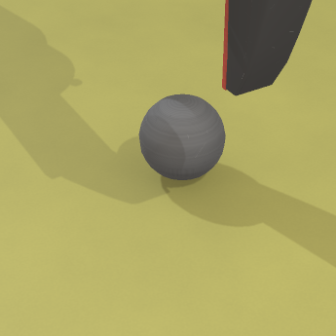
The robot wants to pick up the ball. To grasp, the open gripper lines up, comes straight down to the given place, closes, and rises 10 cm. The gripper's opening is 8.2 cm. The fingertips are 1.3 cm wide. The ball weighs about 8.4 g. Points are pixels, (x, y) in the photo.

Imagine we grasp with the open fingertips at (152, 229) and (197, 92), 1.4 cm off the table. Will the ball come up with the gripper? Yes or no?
Yes
